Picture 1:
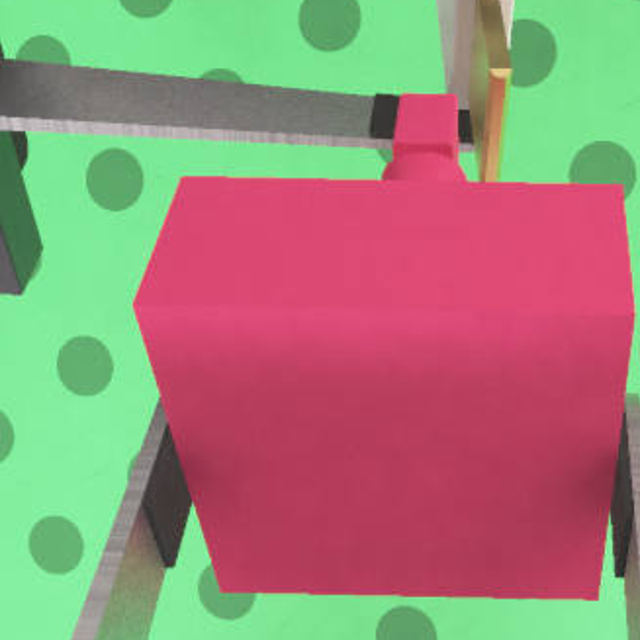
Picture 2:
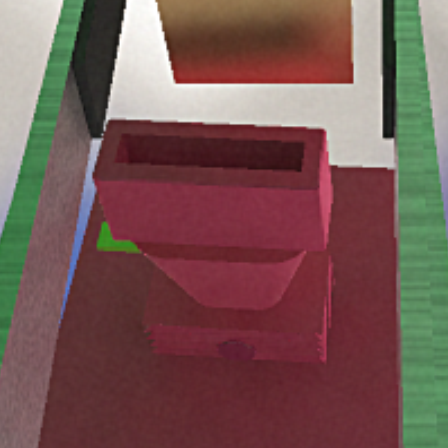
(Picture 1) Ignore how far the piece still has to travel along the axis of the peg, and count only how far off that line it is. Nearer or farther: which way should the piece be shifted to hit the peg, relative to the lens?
Nearer

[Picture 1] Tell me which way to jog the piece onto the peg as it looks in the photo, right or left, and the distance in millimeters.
Right, 11.8 millimeters

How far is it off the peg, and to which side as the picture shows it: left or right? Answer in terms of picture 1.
11.8 mm to the left

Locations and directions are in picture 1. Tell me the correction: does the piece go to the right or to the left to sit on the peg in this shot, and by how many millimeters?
To the right, 11.8 millimeters

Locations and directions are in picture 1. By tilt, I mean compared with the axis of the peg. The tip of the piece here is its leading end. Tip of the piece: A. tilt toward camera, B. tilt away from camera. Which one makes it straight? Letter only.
A

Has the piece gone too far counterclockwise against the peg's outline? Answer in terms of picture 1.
Yes

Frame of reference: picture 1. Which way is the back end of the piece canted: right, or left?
It's canted left.
